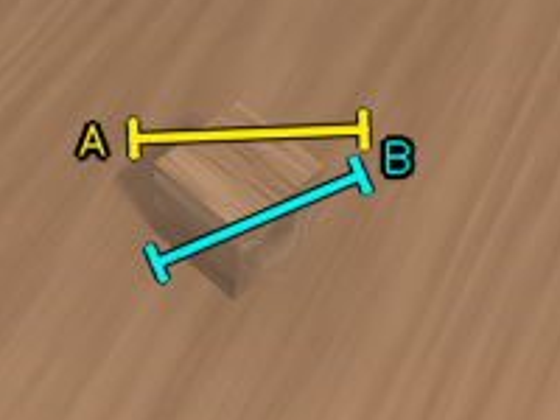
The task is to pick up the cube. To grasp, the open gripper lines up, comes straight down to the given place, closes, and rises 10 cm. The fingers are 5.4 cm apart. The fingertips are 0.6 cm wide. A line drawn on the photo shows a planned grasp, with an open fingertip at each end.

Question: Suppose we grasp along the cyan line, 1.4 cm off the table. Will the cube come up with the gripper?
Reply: Yes.
